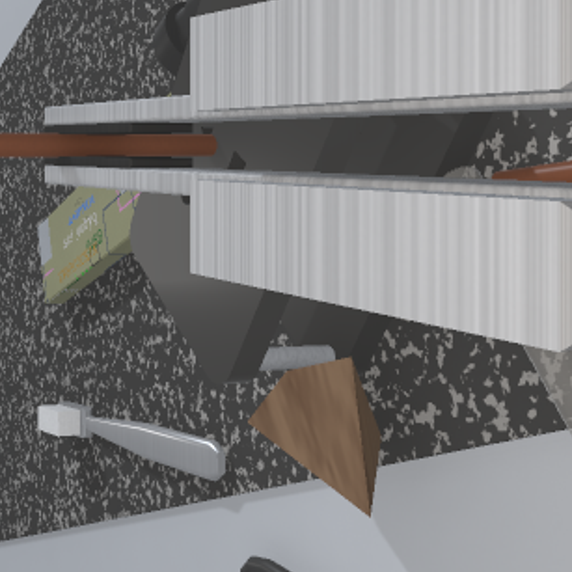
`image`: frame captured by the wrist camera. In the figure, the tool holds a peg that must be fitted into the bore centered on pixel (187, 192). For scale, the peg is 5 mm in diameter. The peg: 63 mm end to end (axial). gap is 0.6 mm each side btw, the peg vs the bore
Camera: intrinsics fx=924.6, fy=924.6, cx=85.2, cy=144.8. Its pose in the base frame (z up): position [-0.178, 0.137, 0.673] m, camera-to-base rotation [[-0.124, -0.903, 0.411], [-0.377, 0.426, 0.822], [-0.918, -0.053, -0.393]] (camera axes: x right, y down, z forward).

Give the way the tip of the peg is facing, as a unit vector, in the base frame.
[0.08, 0.05, -1.00]
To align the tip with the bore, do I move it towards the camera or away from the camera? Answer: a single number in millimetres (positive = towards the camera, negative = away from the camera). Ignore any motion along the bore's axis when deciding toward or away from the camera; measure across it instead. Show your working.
Tip at [210, 145], bore at [187, 192]
Gap along the axis ≈ 0.4 mm
Pushed straight in, it lands at [211, 145]
Its miss has a component of 22.5 px towards the camera
Scale that way ≈ 2.19 px/mm
Offset = 22.5 / 2.19 = 10.3 mm
So: -10.3
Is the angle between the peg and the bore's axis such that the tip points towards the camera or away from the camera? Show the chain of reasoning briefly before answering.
If it were straight, the peg would be seen about 59° from end-on
It's seen about 54° from end-on
Its rear end leans 59 - 54 = 5° towards the camera, so its tip points away from the camera
So: Away
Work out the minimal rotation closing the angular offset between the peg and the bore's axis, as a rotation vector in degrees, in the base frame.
[-3, 5, 0]
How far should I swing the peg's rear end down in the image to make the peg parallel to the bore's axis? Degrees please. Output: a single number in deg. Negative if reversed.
-3
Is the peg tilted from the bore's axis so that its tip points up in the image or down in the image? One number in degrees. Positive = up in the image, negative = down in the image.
3
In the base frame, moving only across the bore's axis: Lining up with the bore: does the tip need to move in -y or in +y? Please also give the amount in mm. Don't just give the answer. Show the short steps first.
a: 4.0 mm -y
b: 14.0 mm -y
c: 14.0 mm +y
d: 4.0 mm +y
Move down in the image ≈ 11.1 mm, along [-0.90, 0.43, 0.00]
Move away from the camera ≈ 10.3 mm, along [0.43, 0.90, 0.00]
y: 11.1 × 0.43 + 10.3 × 0.9 = 14.0 mm
So: c
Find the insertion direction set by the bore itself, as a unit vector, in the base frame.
[0.00, 0.00, -1.00]
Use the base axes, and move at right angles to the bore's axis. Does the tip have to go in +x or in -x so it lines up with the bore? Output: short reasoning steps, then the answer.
Move down in the image ≈ 11.1 mm, along [-0.90, 0.43, 0.00]
Move away from the camera ≈ 10.3 mm, along [0.43, 0.90, 0.00]
x: 11.1 × -0.9 + 10.3 × 0.43 = -5.6 mm
So: -x
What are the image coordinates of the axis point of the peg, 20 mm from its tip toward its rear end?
[134, 145]
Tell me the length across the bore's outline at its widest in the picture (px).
26
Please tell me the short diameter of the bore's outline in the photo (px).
13
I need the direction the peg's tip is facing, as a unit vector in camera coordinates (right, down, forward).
[0.88, 0.00, 0.47]
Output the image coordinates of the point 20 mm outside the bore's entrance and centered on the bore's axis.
[110, 189]
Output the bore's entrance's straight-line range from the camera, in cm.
22.0 cm
